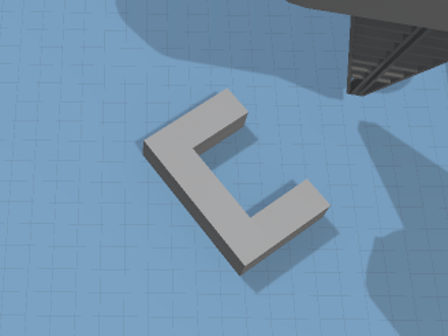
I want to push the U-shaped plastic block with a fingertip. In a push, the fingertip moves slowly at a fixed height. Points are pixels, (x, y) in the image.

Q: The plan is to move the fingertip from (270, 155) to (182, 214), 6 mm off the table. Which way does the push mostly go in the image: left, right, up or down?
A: left

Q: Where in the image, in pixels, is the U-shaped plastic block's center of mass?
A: (224, 184)

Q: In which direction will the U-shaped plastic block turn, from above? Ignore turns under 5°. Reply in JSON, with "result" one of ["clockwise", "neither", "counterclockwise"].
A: {"result": "neither"}
